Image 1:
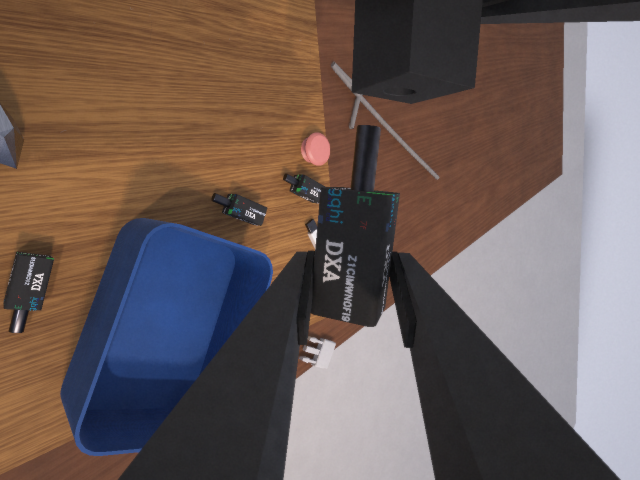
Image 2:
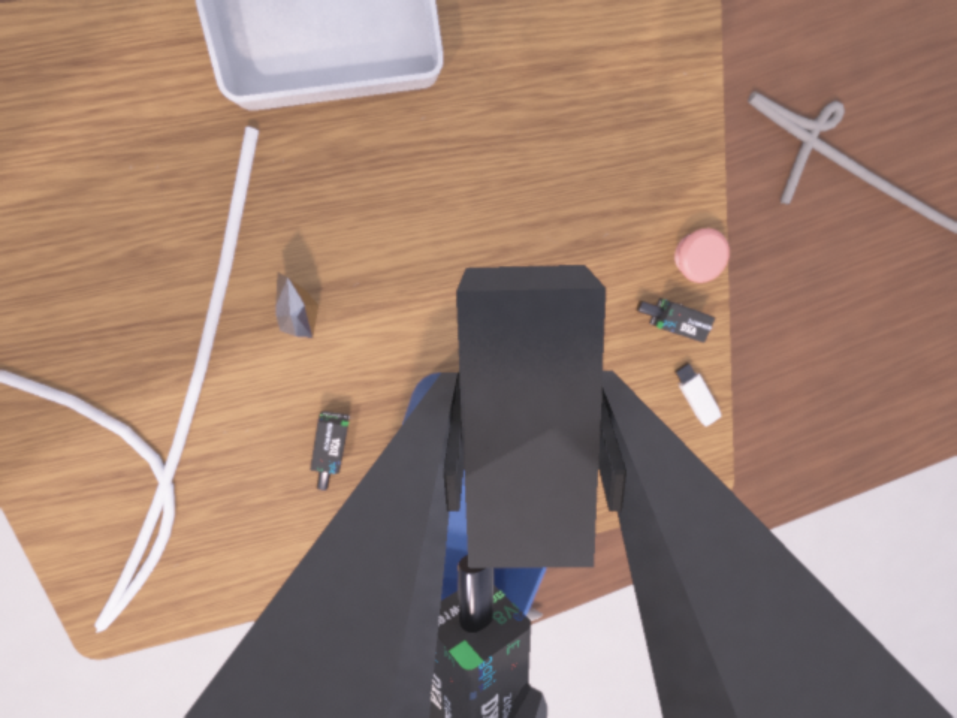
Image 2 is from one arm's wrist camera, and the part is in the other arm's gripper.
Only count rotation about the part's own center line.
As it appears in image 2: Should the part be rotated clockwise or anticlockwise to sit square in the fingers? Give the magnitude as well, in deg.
16° anticlockwise
